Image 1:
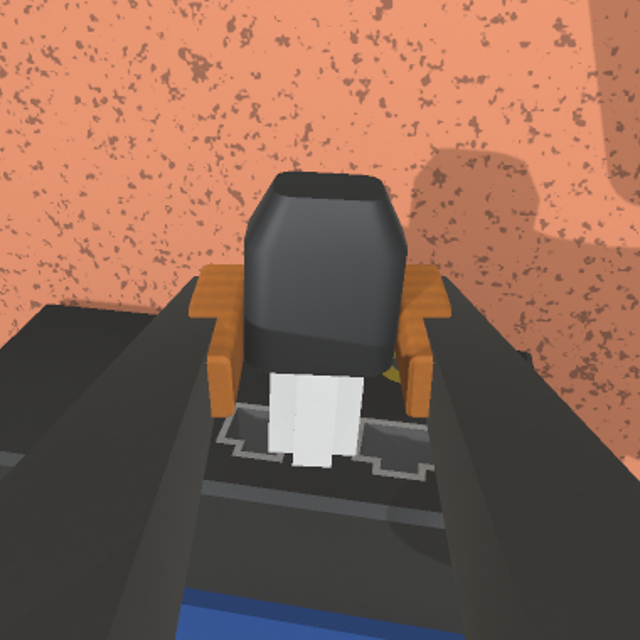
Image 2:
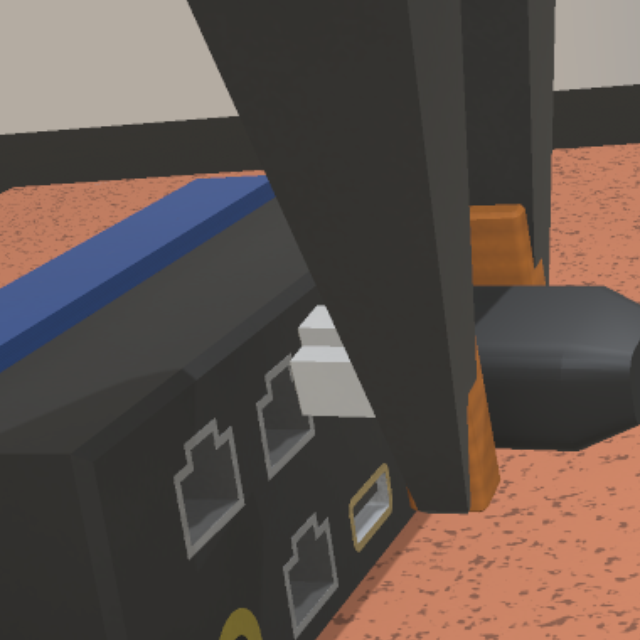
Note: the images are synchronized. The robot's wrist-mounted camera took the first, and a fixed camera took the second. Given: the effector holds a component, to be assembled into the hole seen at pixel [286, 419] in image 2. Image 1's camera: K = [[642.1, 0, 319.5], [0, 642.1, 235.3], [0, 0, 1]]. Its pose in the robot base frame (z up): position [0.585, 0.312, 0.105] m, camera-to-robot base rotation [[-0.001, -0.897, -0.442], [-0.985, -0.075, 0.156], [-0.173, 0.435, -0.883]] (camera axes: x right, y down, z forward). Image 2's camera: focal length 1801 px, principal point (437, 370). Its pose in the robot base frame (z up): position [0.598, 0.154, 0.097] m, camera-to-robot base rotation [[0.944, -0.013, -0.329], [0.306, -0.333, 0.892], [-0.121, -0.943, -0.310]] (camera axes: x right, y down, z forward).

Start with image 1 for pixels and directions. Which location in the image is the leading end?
(312, 437)
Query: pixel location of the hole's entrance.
(267, 426)
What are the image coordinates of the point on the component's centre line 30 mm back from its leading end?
(325, 242)
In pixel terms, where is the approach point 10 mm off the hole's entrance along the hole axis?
(265, 376)
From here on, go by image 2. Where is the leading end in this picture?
(315, 361)
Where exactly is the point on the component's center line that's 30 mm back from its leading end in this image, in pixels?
(580, 366)
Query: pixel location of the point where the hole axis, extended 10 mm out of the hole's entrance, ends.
(366, 419)
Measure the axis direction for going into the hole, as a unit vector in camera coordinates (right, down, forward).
[-0.94, 0.01, 0.33]
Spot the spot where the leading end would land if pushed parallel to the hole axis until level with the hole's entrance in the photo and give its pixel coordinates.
(241, 362)
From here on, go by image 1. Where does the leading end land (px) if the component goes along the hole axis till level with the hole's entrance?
(312, 484)
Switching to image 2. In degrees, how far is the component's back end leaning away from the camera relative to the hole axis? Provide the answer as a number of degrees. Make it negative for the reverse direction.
-3
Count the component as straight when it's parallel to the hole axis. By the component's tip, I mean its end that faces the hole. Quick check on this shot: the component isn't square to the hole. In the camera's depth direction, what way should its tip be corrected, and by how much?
Toward the camera, 3°
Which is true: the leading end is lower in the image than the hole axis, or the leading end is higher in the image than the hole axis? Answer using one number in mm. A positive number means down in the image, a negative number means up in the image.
-6.5
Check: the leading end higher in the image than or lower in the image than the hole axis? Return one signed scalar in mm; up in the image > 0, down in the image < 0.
+6.5
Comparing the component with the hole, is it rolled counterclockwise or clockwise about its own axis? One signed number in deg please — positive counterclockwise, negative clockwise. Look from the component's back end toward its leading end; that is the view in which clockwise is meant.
+10
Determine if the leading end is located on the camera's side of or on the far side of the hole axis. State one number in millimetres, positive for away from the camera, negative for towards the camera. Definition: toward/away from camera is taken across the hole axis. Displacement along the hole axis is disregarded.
-12.1
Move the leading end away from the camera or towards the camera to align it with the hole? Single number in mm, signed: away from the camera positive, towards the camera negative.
+12.1
